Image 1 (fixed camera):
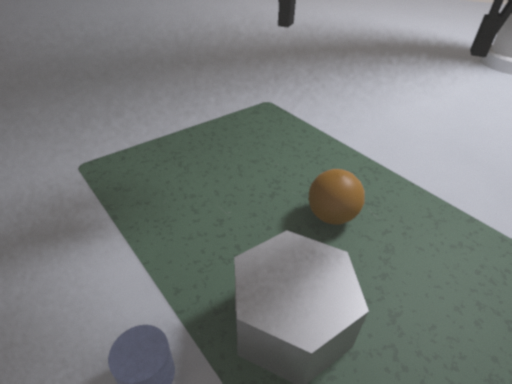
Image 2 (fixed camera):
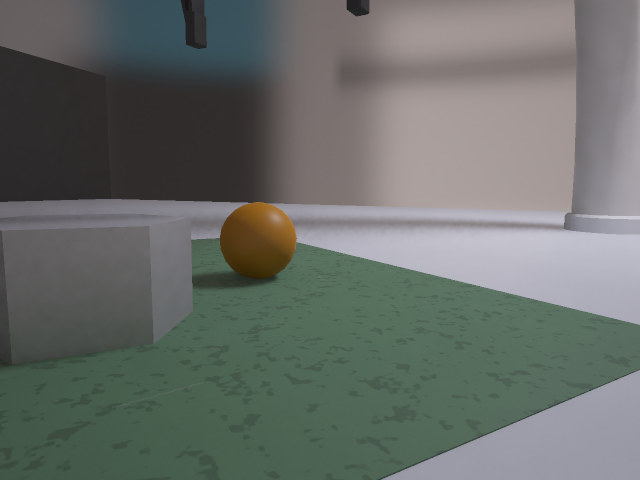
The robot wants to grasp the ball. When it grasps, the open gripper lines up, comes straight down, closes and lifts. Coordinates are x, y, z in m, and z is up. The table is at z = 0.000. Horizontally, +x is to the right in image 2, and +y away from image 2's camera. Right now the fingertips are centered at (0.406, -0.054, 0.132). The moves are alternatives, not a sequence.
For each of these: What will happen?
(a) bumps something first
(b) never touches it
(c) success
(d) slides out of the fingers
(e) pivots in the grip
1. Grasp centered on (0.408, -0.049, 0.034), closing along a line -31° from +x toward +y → d
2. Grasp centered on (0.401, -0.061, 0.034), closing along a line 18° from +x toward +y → d
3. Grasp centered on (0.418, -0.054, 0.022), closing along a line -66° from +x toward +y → d
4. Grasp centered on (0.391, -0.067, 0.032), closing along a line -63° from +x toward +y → d
